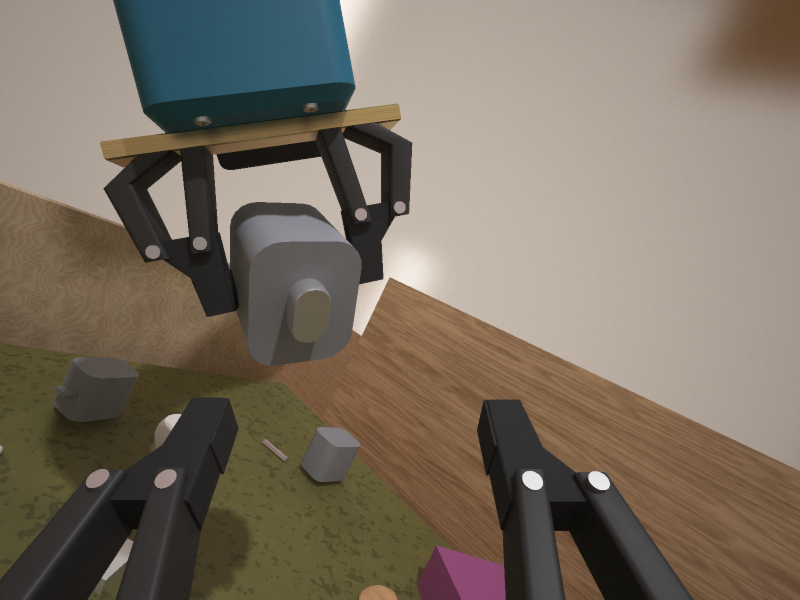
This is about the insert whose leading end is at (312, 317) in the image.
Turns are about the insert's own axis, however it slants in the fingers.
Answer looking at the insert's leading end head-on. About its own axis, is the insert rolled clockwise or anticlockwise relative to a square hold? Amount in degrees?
Clockwise, 15 degrees

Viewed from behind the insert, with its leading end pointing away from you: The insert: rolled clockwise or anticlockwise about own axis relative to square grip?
Anticlockwise

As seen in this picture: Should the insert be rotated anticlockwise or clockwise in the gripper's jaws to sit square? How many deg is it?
Anticlockwise, 15 degrees

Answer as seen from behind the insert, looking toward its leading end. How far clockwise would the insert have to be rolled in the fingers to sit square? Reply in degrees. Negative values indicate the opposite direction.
15
